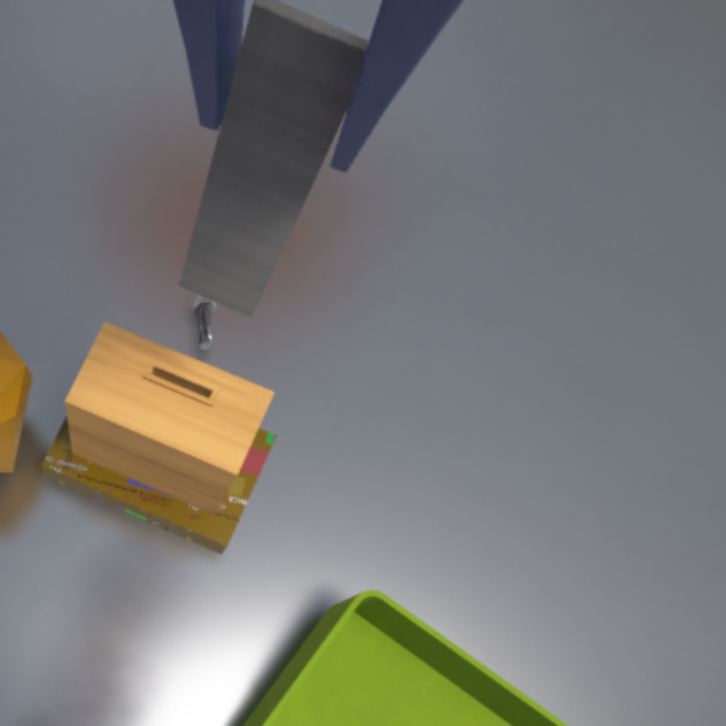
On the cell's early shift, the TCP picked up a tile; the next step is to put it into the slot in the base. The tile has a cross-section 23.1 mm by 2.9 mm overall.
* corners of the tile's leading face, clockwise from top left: [182, 278], [254, 311], [251, 319], [178, 286]
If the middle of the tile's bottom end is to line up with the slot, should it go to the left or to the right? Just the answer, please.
left
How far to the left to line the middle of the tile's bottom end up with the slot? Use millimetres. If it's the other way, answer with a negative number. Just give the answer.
4.8
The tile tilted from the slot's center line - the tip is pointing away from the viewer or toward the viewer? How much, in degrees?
toward, 3 deg
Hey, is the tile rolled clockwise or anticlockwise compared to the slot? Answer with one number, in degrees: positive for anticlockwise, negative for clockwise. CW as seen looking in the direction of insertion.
0
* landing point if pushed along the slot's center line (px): [194, 382]
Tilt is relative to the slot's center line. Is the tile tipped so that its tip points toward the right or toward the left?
Its tip points toward the left.
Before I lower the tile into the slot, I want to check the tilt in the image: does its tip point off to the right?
No
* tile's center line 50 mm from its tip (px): [282, 115]
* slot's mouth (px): [181, 381]
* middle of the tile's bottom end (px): [216, 298]
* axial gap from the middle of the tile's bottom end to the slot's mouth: 43.1 mm
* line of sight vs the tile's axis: 43 deg
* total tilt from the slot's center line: 5 deg
